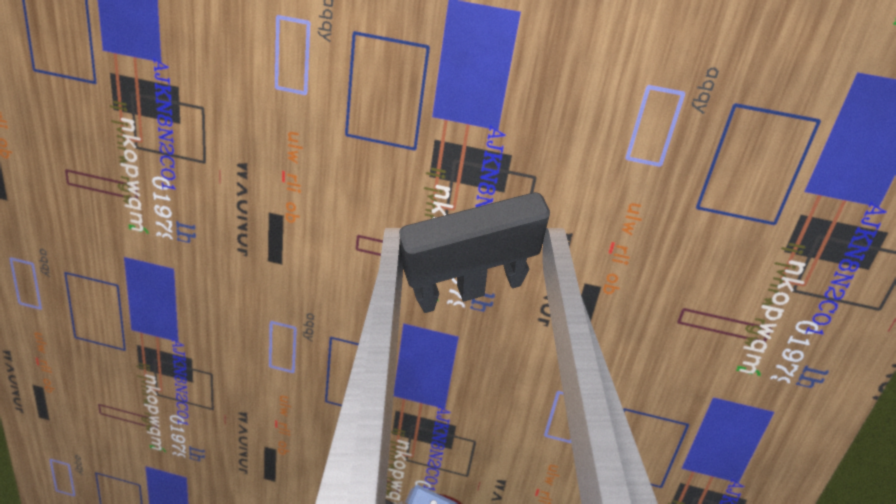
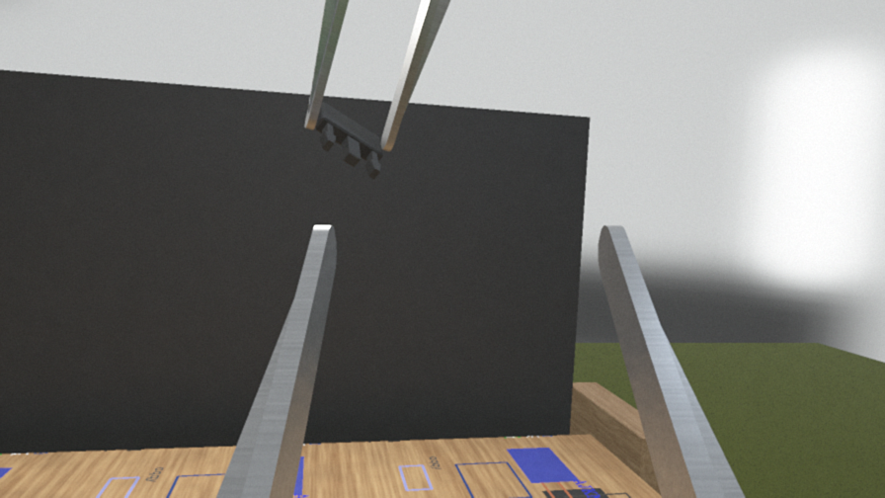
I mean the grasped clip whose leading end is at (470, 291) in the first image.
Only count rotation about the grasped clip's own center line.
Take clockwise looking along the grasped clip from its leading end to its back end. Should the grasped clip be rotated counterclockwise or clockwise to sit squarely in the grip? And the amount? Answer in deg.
Counterclockwise, 17 degrees

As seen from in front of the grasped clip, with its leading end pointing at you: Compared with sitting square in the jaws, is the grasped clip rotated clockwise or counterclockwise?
Clockwise

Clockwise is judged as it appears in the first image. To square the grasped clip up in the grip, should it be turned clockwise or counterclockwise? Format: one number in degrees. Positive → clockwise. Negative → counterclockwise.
17
